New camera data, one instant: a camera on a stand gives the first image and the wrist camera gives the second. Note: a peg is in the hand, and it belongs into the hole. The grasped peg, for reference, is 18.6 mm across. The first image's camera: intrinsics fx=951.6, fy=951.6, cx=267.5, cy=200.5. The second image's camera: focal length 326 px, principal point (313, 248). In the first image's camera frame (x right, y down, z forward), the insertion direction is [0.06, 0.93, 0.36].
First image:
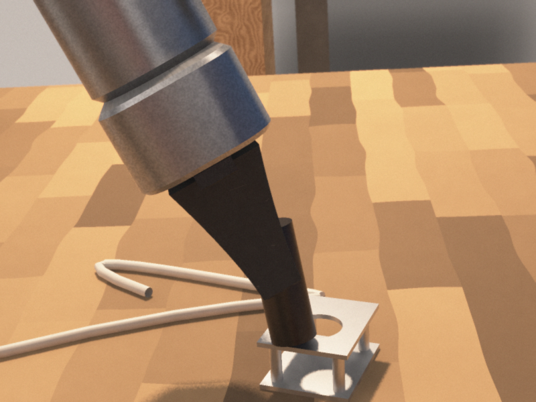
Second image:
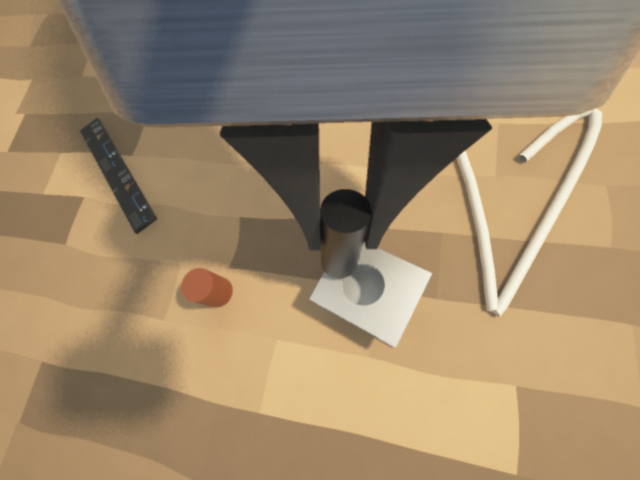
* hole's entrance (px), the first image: (317, 325)
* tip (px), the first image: (294, 337)
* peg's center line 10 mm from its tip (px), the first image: (288, 314)
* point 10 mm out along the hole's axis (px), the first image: (317, 304)
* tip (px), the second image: (339, 260)
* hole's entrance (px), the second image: (363, 284)
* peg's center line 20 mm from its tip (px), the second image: (341, 243)
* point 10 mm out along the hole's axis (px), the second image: (362, 280)
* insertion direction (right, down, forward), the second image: [0.19, 0.28, 0.94]
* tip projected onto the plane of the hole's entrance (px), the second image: (339, 261)
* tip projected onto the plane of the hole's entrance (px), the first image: (294, 342)

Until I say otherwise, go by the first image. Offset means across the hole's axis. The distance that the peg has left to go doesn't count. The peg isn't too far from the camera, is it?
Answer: No, it isn't.

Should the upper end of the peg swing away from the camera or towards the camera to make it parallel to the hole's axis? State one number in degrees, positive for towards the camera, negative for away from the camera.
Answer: 8.2

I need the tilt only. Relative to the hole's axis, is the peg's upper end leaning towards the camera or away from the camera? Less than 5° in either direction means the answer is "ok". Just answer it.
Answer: away

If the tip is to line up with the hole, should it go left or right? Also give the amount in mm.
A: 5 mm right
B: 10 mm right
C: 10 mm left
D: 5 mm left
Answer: B

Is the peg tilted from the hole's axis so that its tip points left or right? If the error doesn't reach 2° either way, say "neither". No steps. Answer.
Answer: right

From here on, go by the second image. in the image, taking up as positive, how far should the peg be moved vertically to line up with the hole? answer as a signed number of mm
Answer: -12 mm
